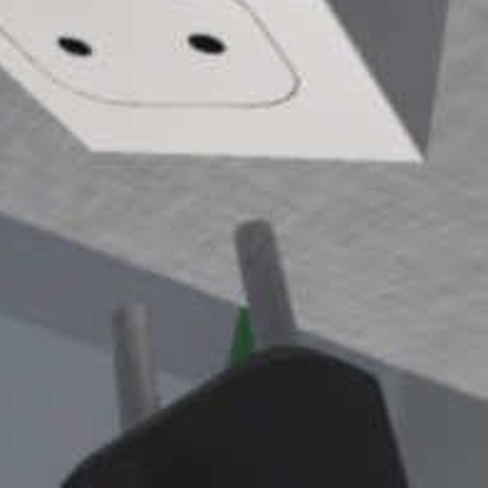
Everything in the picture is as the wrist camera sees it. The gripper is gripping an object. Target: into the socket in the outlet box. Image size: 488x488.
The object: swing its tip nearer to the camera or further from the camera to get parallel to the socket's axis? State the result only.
nearer
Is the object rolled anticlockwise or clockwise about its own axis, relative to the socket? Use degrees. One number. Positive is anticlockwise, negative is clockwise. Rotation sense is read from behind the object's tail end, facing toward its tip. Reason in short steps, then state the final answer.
Across its tip, its midline runs from (115, 320) to (267, 217)
Matched to the socket, that would run from (95, 309) to (285, 230)
So it's rolled about 19° anticlockwise
Answer: 19
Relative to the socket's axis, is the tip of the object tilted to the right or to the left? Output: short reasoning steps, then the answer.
Tip at (189, 270)
20 mm back along its center line: (219, 461)
If it were straight, that would be at (134, 471)
The difference has a component of 75.0 px to the right
At about 10.35 px/mm, that's 75.0 / 10.35 = 7.2 mm
Its tail end leans asin(7.2 / 20) = 21° that way, so its tip points to the left
Answer: left
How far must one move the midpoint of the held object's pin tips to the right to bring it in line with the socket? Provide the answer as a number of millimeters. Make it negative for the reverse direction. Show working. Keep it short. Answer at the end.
Tip at (189, 270), socket at (138, 45)
Gap along the axis ≈ 23.8 mm
Pushed straight in, it lands at (241, 79)
Its miss has a component of 107.9 px to the right
Scale that way ≈ 8.2 px/mm
Offset = 107.9 / 8.2 = 13.2 mm
Answer: -13.2
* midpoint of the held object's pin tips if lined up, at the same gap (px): (73, 234)
